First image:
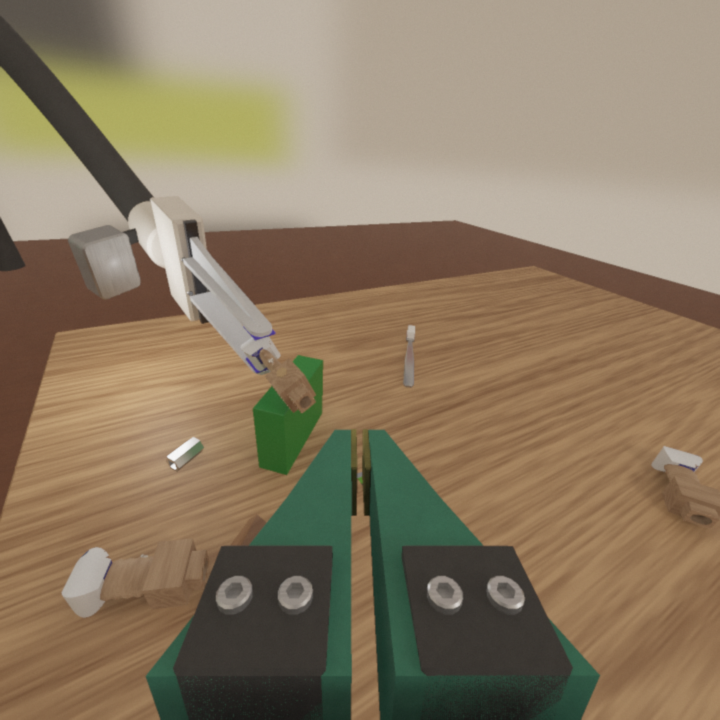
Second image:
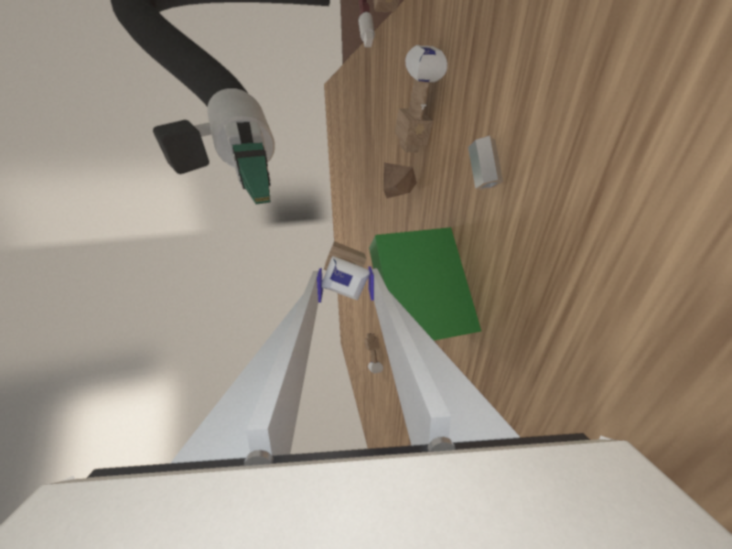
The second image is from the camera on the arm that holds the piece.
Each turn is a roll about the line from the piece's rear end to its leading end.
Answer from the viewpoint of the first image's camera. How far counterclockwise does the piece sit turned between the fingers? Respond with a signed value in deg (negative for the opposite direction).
+24.0
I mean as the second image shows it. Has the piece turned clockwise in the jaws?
yes
